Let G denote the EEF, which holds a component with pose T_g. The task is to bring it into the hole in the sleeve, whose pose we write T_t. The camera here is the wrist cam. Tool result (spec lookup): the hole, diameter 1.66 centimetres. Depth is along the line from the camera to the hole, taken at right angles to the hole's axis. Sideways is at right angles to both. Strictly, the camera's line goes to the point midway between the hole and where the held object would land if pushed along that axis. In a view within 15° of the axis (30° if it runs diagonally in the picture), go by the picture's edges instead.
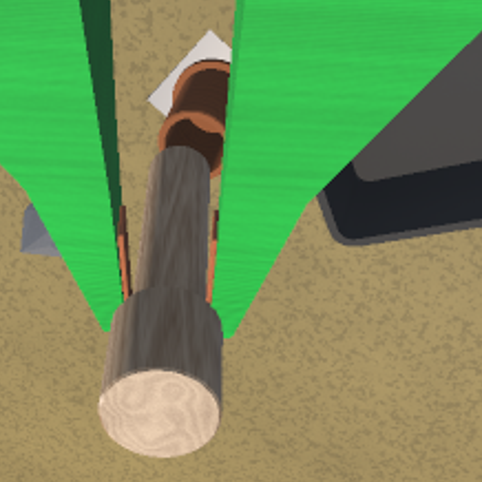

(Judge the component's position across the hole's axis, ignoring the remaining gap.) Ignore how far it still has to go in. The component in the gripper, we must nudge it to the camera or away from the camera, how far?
To the camera, 2 mm.
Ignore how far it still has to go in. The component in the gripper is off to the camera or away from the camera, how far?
Away from the camera, 2 mm.
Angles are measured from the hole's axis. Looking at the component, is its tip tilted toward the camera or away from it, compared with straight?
away
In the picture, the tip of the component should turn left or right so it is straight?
right
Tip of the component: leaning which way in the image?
Left
